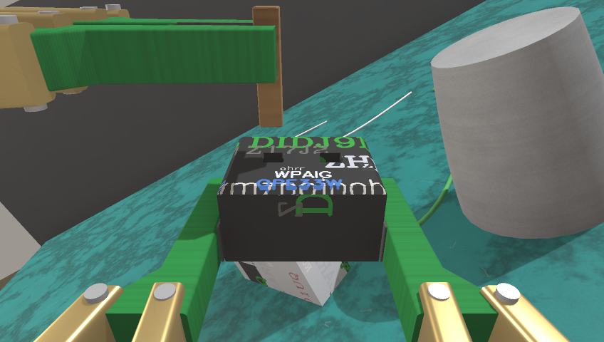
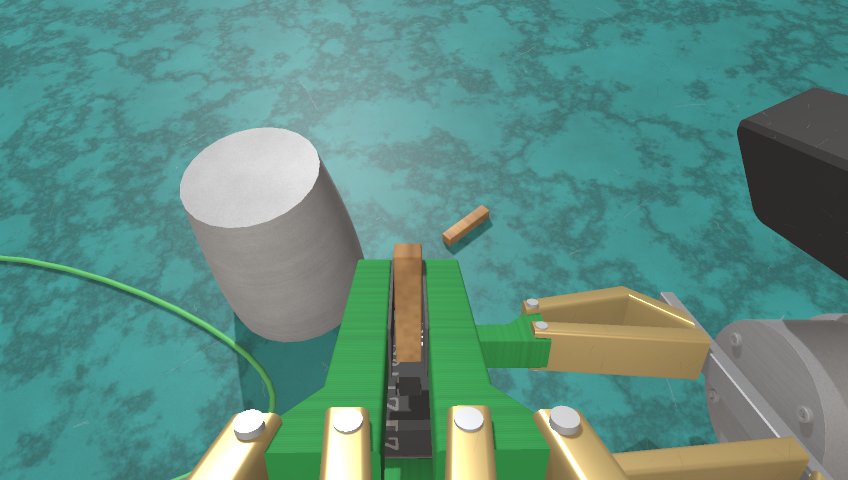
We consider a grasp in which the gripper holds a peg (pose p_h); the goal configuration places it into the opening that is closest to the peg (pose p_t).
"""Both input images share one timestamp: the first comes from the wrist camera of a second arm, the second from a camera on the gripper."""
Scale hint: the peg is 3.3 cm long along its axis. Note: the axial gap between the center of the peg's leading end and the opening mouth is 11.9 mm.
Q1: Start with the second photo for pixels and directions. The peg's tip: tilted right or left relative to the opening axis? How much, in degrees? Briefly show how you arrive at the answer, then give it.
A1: Tip at [408, 354]
30 mm back along its center line: [407, 261]
If it were straight, that would be at [408, 260]
The difference has a component of 0.4 px left
At about 3.97 px/mm, that's 0.4 / 3.97 = 0.1 mm
Its tail end leans asin(0.1 / 30) = 0° that way
Final answer: 0°
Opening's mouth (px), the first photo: [272, 157]
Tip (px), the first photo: [271, 123]
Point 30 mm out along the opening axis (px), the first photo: [268, 64]
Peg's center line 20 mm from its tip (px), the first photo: [268, 57]
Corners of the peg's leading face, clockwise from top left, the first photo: [261, 119], [283, 119], [282, 127], [259, 127]
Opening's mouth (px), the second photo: [408, 386]
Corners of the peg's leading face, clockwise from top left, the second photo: [396, 346], [421, 345], [421, 362], [396, 362]
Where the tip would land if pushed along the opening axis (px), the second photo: [408, 385]
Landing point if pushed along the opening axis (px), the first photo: [273, 157]
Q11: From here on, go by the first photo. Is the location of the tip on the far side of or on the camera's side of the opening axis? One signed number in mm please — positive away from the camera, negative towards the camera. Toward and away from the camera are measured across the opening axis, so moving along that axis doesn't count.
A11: -0.2
